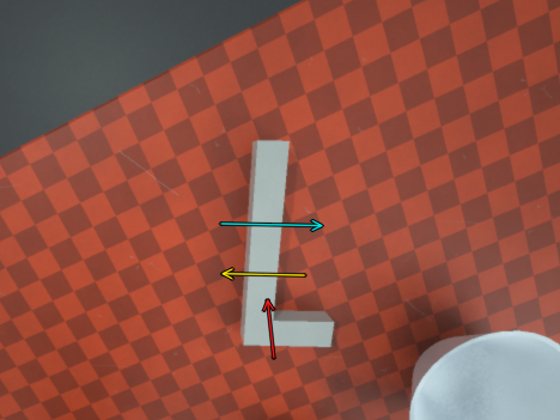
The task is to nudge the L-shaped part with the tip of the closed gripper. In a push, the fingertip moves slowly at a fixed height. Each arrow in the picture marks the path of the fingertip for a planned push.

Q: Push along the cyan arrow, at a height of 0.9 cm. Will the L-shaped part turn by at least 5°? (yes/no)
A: yes
